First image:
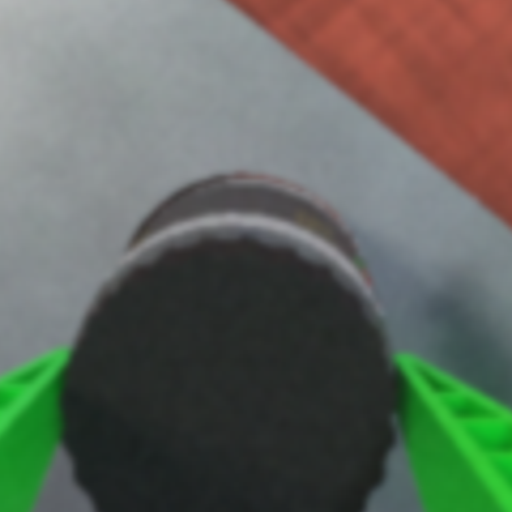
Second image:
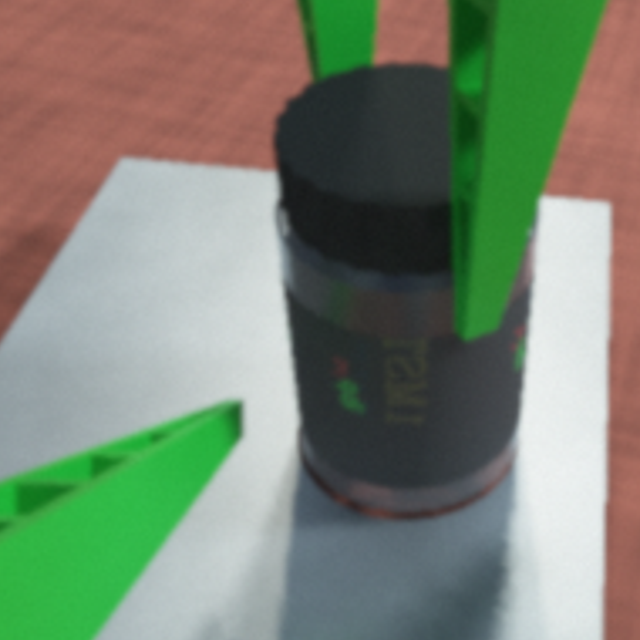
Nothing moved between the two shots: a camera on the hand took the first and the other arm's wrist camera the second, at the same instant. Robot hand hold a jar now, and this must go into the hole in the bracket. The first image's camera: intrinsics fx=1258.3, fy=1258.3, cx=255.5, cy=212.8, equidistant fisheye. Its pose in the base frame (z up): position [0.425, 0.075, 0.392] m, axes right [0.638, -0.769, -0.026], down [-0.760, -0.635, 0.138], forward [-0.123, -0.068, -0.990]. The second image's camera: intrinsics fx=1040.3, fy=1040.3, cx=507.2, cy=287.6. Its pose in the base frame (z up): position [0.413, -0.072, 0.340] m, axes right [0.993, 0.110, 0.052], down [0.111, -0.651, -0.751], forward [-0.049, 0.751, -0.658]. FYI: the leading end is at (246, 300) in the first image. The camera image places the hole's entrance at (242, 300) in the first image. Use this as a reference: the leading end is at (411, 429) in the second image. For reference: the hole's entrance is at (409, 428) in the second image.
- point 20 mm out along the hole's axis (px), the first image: (237, 328)
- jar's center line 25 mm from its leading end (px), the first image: (240, 336)
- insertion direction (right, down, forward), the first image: [0.03, -0.14, 0.99]
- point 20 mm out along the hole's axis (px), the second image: (408, 351)
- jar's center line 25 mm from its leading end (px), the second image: (410, 331)
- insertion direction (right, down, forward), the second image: [-0.05, 0.75, 0.66]
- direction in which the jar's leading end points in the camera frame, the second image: [-0.05, 0.75, 0.66]
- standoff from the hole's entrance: 0.2 mm
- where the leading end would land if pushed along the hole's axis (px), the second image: (411, 430)
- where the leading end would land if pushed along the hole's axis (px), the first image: (246, 300)
